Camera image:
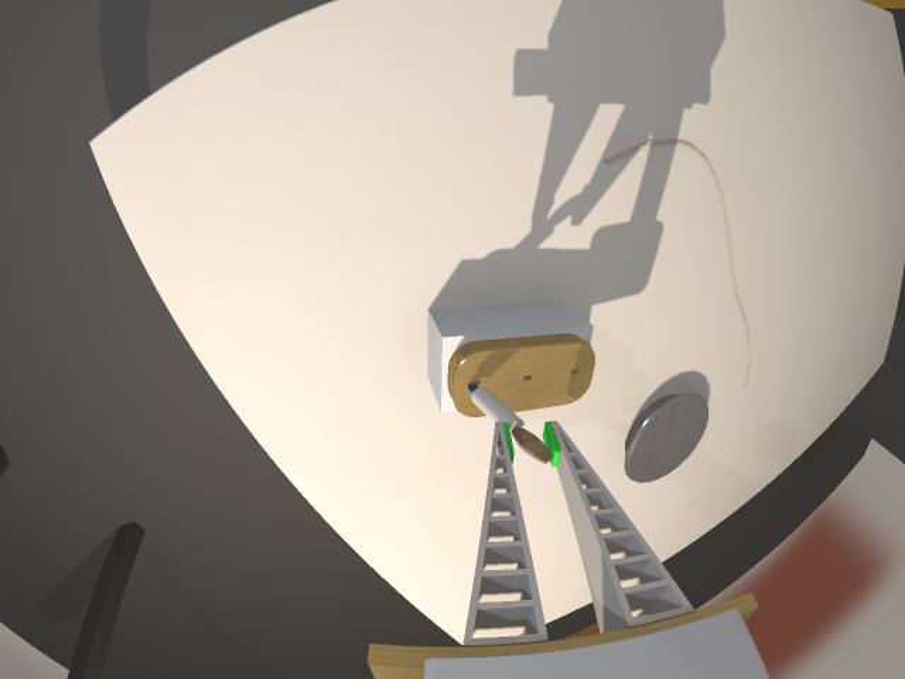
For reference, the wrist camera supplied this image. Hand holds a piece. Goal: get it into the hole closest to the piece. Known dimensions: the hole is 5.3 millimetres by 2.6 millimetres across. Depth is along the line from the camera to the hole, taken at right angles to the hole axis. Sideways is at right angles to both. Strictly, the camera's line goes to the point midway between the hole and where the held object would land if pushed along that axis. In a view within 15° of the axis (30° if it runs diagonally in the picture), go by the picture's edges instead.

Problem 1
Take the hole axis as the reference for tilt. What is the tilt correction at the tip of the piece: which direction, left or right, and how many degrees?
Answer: Right, 12°

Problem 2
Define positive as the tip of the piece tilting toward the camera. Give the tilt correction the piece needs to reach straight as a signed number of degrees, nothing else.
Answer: -6

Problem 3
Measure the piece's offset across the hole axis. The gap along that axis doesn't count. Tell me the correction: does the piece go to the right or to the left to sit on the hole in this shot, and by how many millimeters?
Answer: To the right, 3.3 millimeters

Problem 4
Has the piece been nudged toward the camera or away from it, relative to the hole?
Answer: Toward it

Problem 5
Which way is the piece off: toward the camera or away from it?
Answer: Toward the camera, 1.6 mm.

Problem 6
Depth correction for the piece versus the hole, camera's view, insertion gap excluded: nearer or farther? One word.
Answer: farther
